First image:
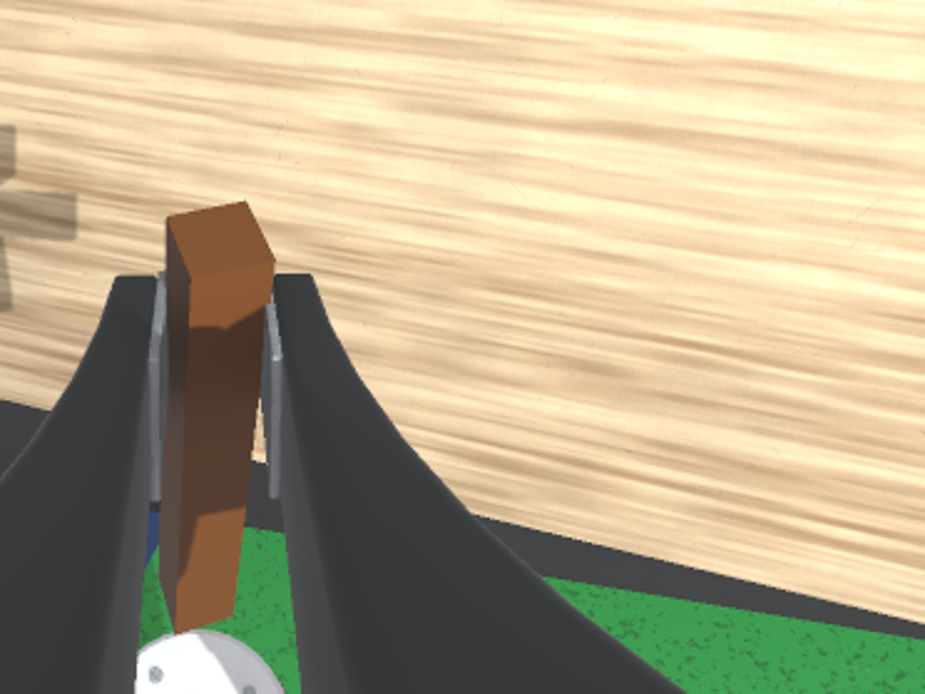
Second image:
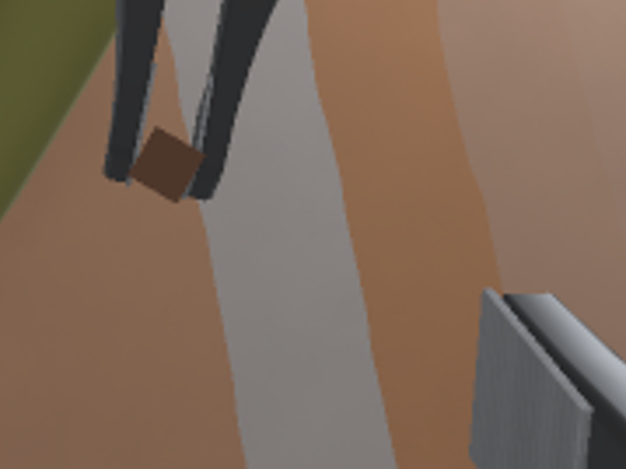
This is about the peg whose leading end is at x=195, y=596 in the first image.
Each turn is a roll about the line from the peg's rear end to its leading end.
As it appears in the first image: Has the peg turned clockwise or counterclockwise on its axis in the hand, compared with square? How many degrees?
18° counterclockwise
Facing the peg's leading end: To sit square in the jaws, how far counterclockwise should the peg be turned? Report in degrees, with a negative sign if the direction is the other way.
18
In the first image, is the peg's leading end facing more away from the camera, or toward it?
Away
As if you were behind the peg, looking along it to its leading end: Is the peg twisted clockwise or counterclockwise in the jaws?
Counterclockwise
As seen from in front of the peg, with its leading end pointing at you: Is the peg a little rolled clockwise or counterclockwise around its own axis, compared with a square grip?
Clockwise
